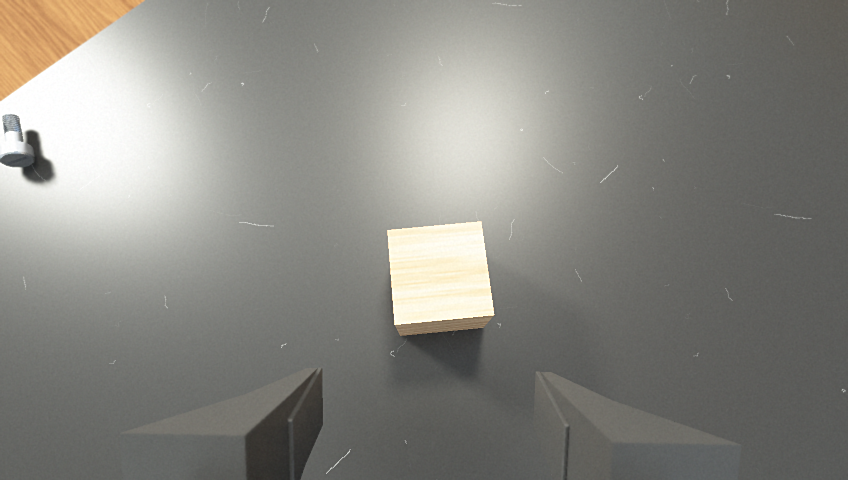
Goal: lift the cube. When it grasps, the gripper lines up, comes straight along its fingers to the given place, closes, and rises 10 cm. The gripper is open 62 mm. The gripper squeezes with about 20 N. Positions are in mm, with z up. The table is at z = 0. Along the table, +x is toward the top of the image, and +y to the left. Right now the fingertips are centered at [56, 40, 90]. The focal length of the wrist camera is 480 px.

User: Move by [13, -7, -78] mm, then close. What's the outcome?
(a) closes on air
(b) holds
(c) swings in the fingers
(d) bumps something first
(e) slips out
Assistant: a

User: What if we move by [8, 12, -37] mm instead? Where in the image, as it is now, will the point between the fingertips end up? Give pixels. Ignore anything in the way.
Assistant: [397, 373]

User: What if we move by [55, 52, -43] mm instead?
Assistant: [301, 256]

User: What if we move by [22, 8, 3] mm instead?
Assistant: [399, 320]

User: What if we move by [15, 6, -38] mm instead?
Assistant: [412, 354]

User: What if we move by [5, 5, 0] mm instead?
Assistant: [412, 380]

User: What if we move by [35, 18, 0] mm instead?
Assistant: [370, 281]

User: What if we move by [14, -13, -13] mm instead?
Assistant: [467, 353]

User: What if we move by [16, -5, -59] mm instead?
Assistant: [438, 356]
